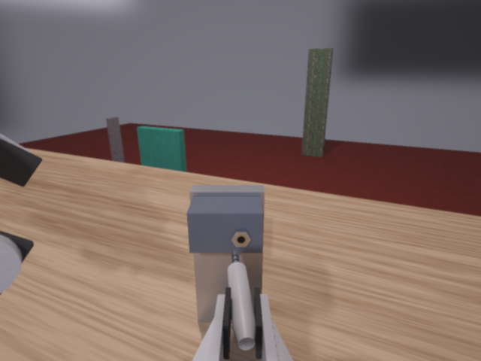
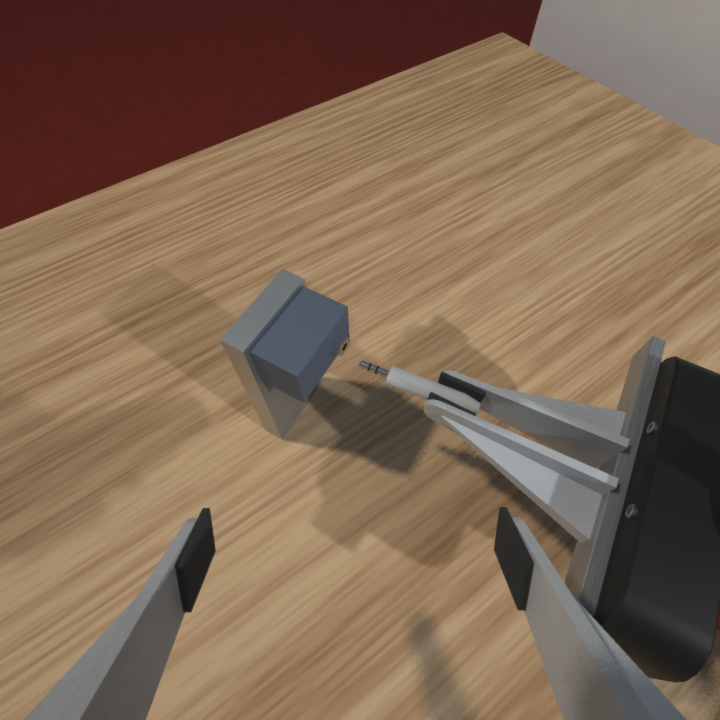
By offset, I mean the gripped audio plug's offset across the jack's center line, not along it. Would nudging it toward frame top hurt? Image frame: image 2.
No

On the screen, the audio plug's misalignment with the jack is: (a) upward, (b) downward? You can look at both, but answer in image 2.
(b) downward

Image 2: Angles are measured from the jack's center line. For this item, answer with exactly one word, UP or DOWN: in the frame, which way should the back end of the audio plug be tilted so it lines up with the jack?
DOWN

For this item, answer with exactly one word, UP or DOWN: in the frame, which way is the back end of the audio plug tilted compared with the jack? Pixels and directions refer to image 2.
UP

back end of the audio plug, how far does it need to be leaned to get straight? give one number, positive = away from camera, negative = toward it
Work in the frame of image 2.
-3°

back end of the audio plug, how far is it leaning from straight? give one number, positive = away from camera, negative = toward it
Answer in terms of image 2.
+3°
